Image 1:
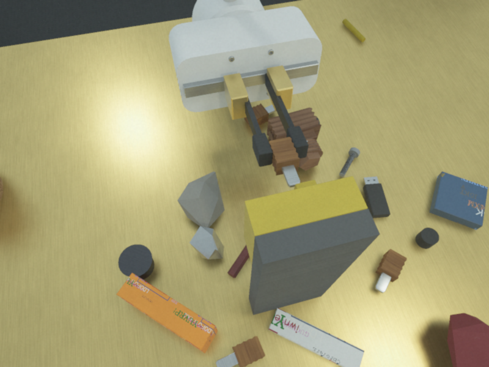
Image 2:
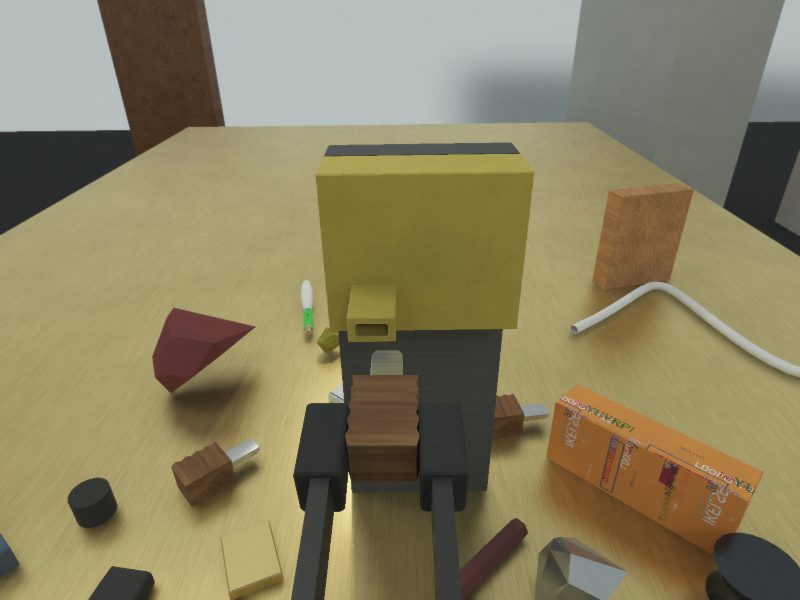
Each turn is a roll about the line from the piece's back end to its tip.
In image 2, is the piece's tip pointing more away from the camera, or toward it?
Away
